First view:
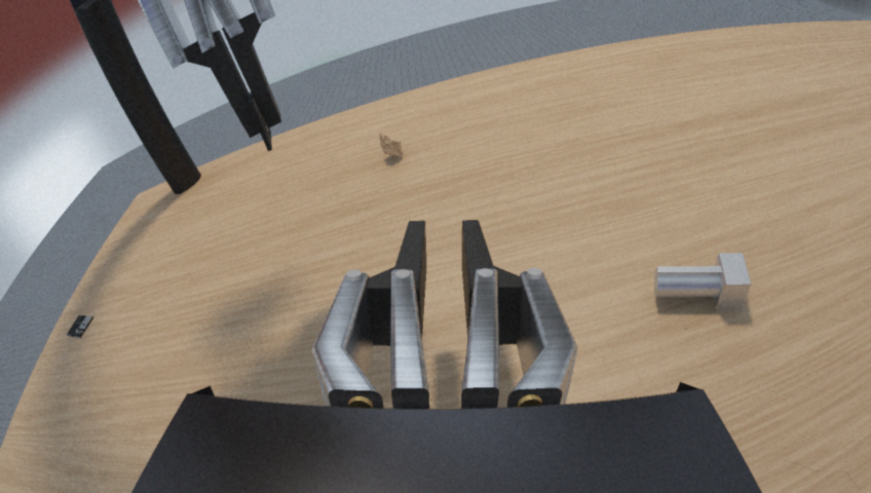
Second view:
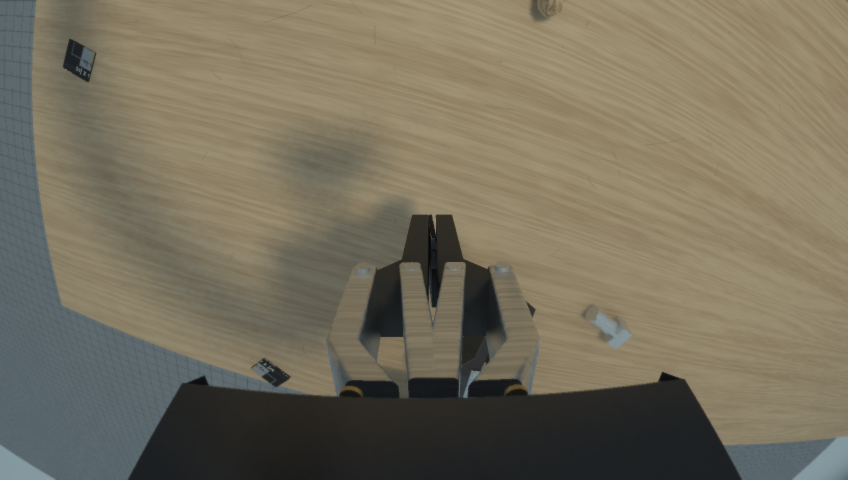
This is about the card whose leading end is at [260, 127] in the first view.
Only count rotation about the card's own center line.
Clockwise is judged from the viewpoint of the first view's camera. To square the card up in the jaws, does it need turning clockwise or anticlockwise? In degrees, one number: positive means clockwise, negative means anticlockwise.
-4
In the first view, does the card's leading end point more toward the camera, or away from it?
toward
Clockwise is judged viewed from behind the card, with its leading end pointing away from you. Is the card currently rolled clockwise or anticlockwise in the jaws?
anticlockwise
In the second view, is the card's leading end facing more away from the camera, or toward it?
away
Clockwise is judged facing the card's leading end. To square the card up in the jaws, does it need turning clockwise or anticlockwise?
anticlockwise
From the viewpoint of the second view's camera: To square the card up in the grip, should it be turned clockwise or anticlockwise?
clockwise
